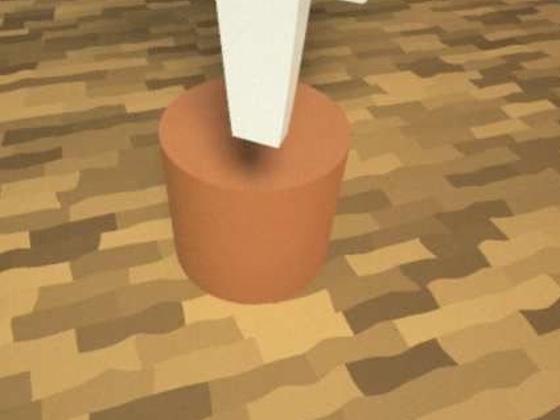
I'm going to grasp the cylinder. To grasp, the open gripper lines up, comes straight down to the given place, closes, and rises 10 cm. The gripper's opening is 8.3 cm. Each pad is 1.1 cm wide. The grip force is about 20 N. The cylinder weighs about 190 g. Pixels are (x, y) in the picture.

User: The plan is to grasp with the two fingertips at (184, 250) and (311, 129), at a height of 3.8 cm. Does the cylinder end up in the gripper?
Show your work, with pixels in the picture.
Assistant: Way in: clear.
The fingers overlap it by 2.4 cm from their tips.
Width at the pads: 6.6 cm
Once gripped, the pads press on it head-on.
Weight: about 190 g
Center of mass: (253, 188), 0.3 cm horizontally from the middle of where it's gripped
The pads can hold that.
Answer: Yes.
